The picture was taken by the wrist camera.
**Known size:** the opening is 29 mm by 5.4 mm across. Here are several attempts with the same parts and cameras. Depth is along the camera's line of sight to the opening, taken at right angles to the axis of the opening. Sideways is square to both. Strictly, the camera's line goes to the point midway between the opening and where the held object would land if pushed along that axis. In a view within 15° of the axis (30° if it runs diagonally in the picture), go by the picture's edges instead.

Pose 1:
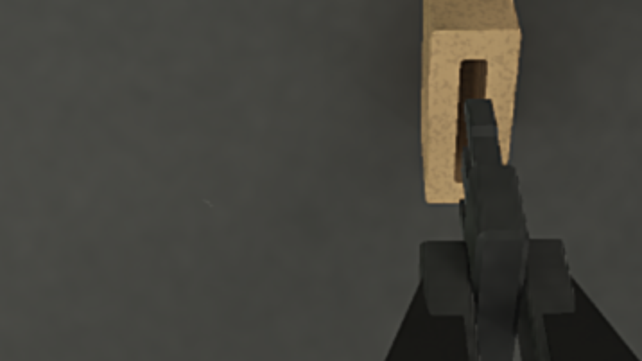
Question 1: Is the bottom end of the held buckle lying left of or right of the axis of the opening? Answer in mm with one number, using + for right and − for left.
0.0

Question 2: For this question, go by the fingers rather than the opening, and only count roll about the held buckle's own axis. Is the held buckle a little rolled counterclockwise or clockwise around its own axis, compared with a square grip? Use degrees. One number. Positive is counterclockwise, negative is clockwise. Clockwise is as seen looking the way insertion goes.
0
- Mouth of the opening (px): (470, 124)

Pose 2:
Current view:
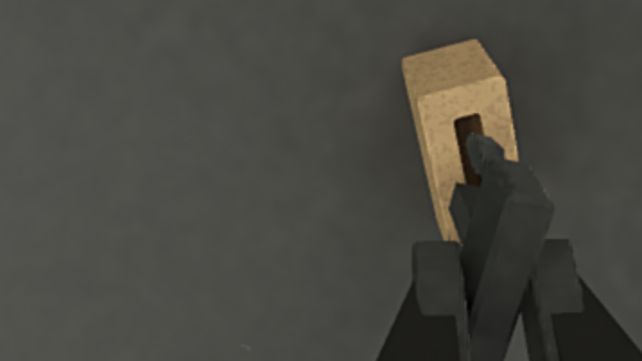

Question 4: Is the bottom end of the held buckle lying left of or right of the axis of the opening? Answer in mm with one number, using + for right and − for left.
-3.9

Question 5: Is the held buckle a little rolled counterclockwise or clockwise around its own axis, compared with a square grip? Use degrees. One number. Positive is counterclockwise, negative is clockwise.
-14
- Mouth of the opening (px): (479, 184)

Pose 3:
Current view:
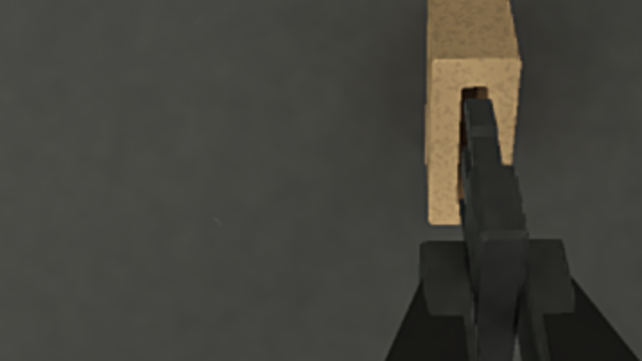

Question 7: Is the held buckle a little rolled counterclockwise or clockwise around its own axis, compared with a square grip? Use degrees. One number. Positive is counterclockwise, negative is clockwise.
0
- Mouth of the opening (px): (471, 149)

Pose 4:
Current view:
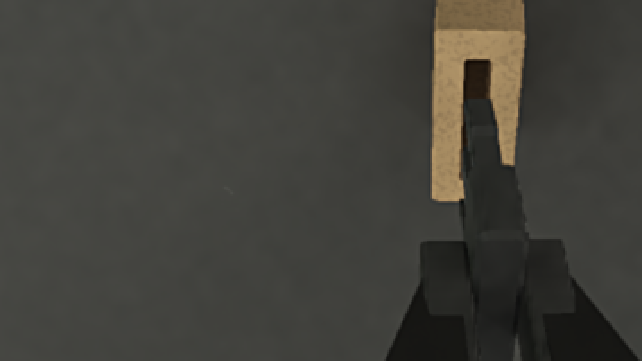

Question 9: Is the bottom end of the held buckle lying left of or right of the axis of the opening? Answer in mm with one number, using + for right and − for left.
0.0

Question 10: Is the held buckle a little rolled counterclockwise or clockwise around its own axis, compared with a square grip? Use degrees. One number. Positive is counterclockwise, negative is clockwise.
0
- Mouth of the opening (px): (474, 124)

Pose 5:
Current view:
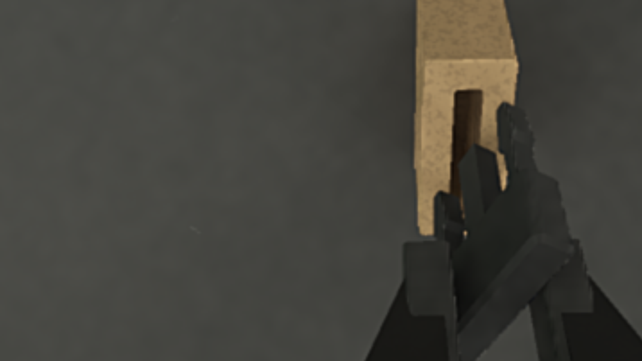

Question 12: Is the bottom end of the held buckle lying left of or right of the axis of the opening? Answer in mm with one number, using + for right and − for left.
2.2

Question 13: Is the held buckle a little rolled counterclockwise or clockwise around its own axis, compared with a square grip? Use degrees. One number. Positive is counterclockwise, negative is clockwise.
-29
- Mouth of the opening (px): (464, 155)

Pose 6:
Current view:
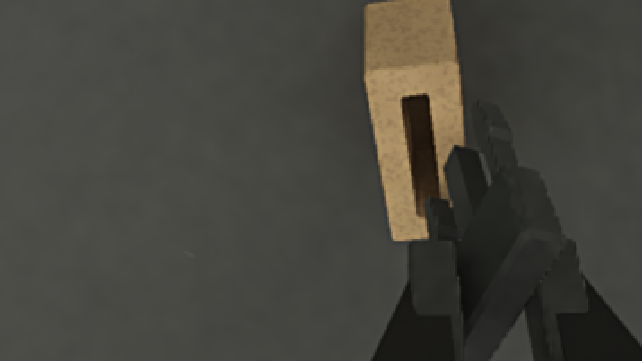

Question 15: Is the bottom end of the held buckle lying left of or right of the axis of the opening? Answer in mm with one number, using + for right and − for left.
7.0

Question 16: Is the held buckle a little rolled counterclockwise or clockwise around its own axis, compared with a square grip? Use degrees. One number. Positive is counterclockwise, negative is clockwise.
-21
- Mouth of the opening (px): (422, 159)

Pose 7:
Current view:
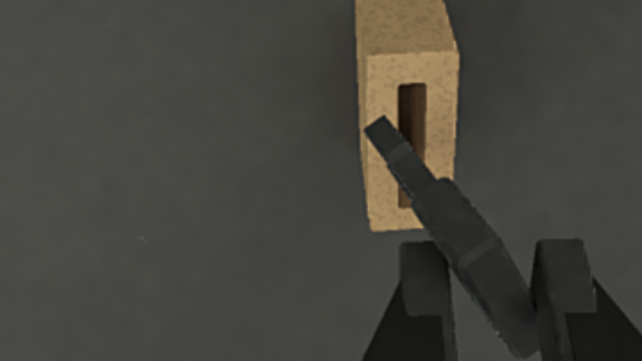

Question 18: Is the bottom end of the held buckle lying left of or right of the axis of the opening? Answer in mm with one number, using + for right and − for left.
-2.4

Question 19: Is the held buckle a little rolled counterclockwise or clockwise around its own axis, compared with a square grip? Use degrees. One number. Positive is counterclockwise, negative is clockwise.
26
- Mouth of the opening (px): (411, 149)

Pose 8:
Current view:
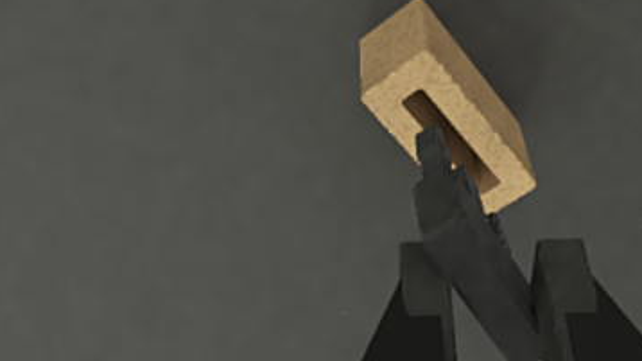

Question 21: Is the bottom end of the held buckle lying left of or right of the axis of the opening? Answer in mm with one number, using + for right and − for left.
-0.1

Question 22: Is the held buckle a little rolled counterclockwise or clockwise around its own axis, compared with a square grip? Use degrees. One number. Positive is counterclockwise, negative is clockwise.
32
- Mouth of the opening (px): (452, 144)
